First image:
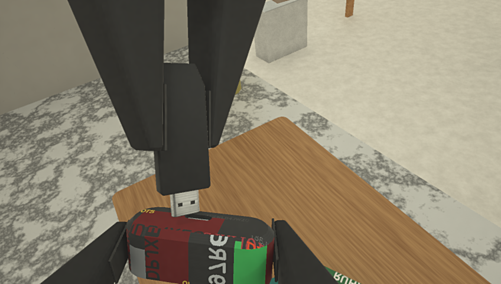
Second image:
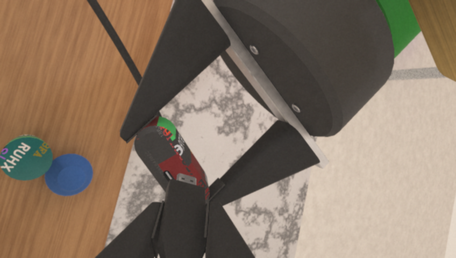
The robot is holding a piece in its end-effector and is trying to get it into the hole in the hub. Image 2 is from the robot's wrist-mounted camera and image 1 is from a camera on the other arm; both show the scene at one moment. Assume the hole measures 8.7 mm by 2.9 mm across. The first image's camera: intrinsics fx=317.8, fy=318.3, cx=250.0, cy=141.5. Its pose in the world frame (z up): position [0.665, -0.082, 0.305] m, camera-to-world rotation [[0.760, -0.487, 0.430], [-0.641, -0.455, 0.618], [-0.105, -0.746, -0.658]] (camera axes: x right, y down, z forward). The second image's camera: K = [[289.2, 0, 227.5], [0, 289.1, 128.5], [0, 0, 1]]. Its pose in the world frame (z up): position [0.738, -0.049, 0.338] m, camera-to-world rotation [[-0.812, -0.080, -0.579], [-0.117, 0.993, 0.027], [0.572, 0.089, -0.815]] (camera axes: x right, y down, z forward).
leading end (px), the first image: (185,213)
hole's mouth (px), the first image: (198,217)
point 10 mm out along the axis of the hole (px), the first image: (198,187)
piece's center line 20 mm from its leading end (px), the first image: (181,144)
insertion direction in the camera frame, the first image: [-0.04, 0.97, 0.24]
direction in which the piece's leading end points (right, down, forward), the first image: [0.04, 0.99, 0.10]
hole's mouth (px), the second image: (170,178)
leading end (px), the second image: (186,177)
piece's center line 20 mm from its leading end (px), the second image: (184,211)
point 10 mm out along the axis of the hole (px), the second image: (169,190)
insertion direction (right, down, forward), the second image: [-0.15, -0.31, 0.94]
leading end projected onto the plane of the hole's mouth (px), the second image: (186,172)
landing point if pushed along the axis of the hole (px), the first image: (186,228)
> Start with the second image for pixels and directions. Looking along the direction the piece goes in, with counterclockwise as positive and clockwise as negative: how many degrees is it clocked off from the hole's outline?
40°
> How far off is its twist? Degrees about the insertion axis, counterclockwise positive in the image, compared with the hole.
+40
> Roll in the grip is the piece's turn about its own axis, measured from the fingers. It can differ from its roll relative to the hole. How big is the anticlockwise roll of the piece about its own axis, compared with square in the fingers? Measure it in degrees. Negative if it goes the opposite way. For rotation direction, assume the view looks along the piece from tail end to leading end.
-23
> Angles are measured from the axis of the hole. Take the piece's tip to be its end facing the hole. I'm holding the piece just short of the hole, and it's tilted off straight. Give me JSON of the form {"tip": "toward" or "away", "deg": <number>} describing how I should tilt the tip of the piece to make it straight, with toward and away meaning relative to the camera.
{"tip": "away", "deg": 9}
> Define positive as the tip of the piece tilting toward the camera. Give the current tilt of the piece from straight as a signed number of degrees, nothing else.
9
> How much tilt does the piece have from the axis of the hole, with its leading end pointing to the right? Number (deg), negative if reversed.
3
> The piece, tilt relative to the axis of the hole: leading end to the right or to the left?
right
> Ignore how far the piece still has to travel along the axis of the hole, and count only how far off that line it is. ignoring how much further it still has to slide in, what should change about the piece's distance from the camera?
make it farther
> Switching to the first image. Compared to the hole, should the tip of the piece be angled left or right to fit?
Left.
